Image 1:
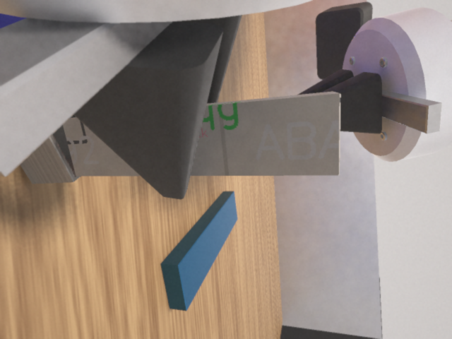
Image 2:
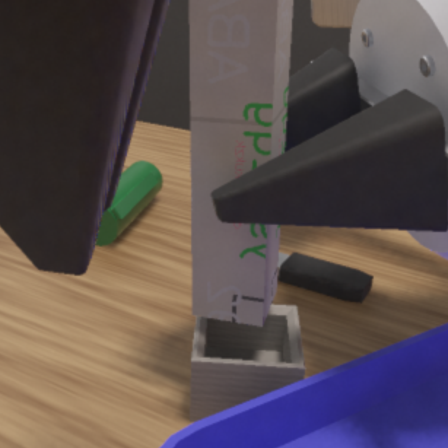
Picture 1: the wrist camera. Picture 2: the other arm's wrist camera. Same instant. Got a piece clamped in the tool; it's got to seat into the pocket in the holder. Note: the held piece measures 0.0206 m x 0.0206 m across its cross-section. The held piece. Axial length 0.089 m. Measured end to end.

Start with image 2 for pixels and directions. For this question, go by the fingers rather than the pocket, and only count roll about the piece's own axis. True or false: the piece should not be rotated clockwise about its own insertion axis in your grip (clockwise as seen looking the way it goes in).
True
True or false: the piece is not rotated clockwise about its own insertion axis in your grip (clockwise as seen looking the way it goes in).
False
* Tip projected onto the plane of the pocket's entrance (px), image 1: (79, 143)
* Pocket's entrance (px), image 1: (84, 129)
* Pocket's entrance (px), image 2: (247, 330)
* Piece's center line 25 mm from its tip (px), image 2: (237, 227)
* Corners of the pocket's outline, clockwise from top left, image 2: (207, 305), (287, 310), (292, 359), (203, 353)
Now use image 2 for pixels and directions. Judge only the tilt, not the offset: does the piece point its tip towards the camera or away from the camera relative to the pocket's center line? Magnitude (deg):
1° towards
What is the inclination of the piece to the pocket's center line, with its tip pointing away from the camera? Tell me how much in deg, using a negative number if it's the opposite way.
-1
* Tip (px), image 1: (90, 142)
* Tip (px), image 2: (235, 303)
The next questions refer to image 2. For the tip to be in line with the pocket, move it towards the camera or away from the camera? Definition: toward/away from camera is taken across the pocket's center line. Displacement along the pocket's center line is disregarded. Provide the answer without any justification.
Towards
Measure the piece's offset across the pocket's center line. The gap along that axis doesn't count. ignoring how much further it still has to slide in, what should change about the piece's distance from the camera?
make it closer
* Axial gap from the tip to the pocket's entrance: 5.8 mm
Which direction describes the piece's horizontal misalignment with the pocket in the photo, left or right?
Left
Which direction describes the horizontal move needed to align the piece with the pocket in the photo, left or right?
Right
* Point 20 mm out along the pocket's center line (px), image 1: (124, 124)
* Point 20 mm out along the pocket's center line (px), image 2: (251, 271)
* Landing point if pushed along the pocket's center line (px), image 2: (234, 319)
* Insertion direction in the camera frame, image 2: [0.00, 0.89, 0.46]
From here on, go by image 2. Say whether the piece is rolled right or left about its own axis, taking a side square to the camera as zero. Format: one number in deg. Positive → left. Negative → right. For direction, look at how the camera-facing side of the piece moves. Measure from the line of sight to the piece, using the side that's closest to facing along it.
13
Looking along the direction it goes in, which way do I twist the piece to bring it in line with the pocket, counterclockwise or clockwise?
Twist it 14° counterclockwise.
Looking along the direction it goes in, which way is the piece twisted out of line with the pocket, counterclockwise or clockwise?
It's twisted 14° clockwise out of line.
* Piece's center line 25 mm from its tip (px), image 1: (145, 139)
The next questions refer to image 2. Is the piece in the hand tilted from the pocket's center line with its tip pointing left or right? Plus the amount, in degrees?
2° right
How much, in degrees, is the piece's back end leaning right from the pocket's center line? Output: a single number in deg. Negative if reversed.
-2
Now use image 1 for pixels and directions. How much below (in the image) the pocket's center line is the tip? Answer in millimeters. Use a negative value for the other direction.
5.4
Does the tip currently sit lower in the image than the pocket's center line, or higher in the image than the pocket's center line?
Lower
